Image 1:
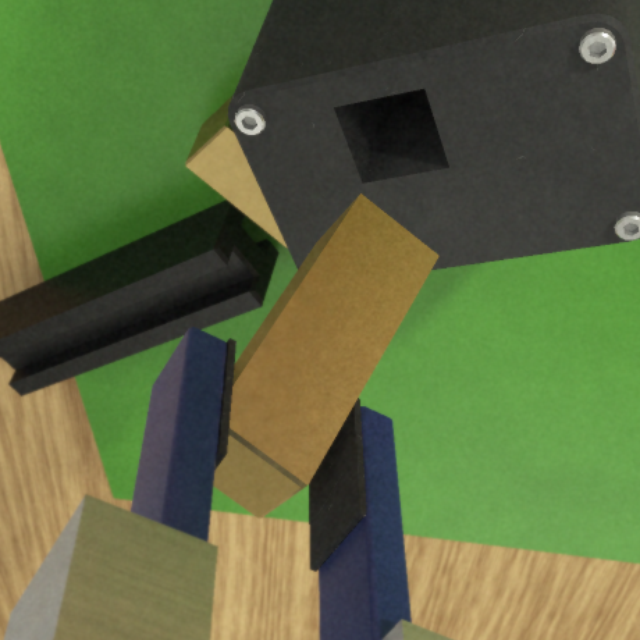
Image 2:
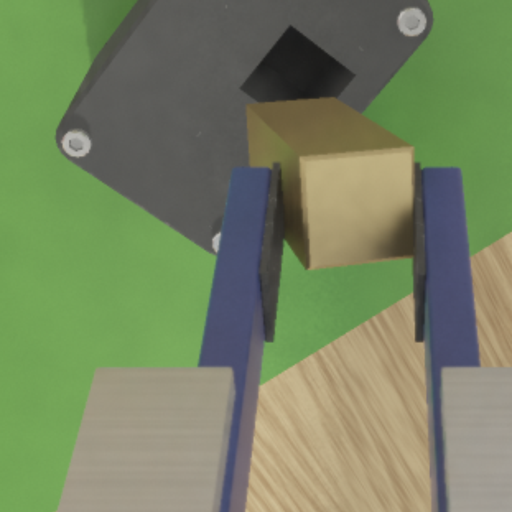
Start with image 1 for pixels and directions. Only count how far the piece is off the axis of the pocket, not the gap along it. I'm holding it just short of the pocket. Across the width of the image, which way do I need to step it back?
To the left.
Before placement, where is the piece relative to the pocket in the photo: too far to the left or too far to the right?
It's too far to the right.
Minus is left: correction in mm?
-2 mm
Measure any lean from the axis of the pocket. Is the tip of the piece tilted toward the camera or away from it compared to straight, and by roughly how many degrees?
Toward the camera, 5°
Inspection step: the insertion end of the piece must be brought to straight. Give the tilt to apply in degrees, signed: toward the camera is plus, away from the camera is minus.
-5°
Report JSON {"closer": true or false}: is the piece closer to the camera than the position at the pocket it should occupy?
{"closer": true}
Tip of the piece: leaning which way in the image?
Right
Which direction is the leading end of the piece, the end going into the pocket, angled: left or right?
right
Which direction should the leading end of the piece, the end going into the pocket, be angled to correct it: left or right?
left
